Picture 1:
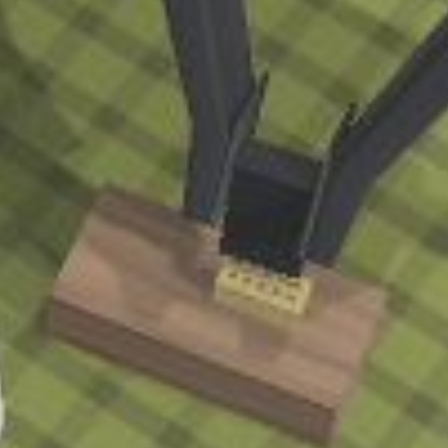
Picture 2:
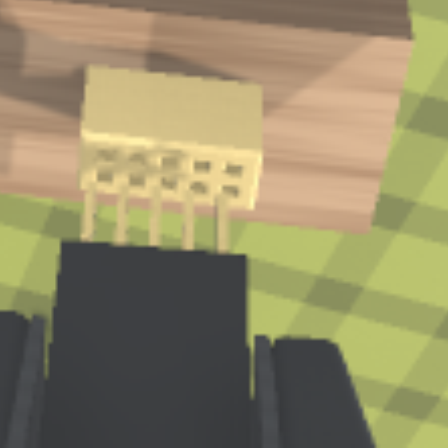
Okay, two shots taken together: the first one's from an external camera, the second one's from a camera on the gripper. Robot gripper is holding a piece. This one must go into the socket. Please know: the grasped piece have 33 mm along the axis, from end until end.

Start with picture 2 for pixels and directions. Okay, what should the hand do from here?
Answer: Twist the piece 2.7° clockwise, as seen from its tail end. Move the piece 0.8 mm right. Then slide it straight in.
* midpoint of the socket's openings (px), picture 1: (264,279)
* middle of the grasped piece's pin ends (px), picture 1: (260,270)
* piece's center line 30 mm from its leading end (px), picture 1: (277,173)
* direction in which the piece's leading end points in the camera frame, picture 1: [-0.02, 0.62, 0.78]
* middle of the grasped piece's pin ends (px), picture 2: (156,200)
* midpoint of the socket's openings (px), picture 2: (168,174)
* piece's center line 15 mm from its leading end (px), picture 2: (146,403)
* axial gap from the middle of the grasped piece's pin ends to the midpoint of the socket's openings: 2.3 mm
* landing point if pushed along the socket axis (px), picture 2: (157,173)
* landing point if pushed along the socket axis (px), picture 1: (259,277)
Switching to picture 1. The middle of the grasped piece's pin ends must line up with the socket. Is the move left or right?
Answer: right
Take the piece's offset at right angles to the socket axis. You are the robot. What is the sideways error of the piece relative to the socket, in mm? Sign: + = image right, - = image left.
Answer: -0.8 mm
